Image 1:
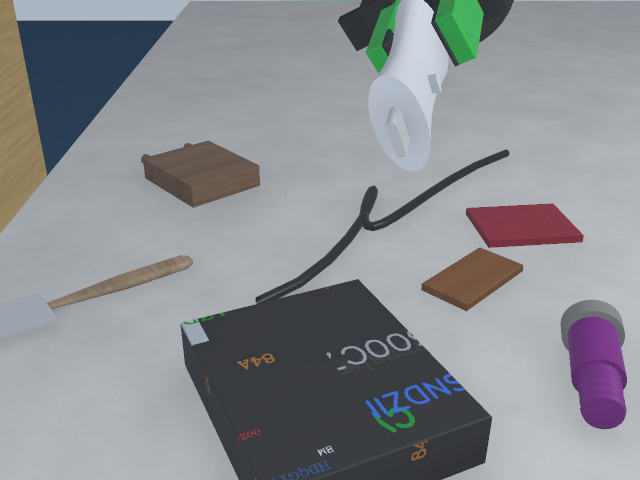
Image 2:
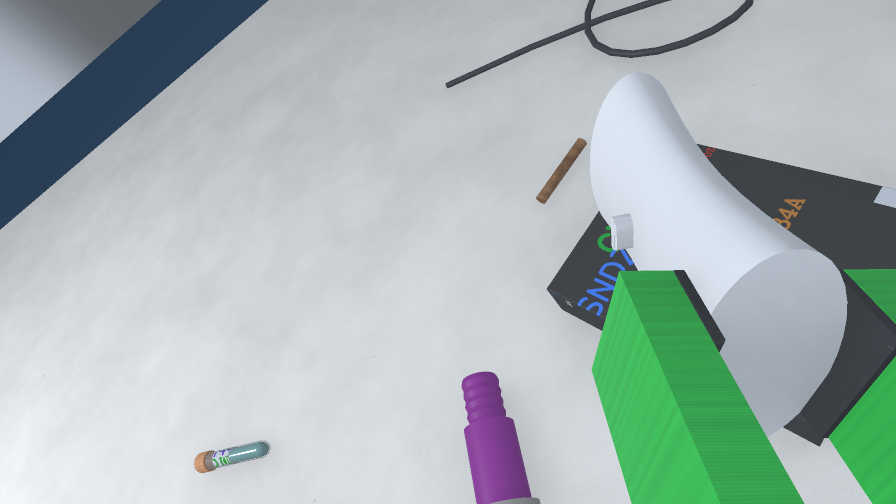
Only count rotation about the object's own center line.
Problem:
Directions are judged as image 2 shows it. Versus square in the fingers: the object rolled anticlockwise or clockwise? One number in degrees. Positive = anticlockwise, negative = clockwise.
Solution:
13
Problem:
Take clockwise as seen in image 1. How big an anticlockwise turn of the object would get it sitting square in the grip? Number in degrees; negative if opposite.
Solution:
13
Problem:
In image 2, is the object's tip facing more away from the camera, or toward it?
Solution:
away
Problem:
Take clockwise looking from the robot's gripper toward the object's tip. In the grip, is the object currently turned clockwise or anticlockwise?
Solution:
anticlockwise
